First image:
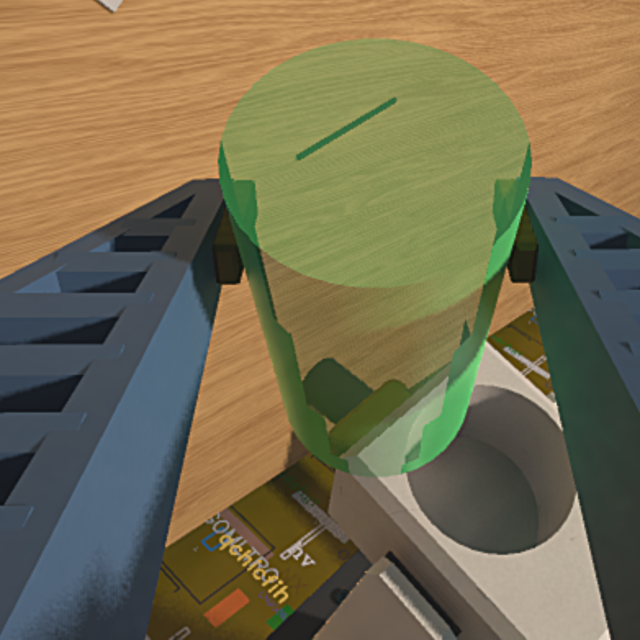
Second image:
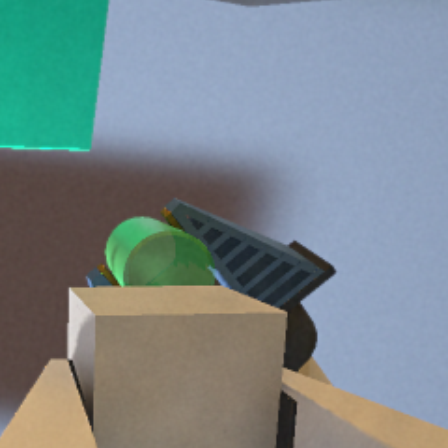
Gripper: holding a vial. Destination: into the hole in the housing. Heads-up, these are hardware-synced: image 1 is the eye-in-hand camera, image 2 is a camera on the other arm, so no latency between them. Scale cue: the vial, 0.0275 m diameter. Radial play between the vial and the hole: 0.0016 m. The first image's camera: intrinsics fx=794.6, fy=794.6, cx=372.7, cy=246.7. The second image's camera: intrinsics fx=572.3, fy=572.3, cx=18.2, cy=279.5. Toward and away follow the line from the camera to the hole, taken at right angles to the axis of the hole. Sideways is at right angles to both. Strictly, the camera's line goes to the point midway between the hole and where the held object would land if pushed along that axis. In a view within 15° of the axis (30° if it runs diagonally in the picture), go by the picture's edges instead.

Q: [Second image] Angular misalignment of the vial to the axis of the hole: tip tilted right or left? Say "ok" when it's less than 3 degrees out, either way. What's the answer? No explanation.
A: Left

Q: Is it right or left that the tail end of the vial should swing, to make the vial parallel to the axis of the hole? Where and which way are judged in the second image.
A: Left

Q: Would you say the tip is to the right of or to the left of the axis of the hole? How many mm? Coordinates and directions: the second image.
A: Right, 16.2 mm

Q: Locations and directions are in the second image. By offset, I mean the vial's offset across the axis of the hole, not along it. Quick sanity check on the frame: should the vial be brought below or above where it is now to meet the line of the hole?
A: Below

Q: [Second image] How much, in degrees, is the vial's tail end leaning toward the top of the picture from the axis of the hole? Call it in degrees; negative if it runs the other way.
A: 1
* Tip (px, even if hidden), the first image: (376, 386)
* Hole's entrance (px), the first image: (491, 464)
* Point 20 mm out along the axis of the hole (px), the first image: (519, 418)
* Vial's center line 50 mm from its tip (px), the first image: (375, 189)
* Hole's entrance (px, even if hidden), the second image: (140, 358)
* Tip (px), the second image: (169, 276)
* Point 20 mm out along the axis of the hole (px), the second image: (120, 337)
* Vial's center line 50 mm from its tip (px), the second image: (143, 253)
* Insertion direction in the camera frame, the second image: [0.08, 0.16, -0.98]
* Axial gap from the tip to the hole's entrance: 26.6 mm
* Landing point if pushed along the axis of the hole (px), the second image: (205, 293)
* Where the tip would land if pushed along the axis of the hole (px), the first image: (360, 453)
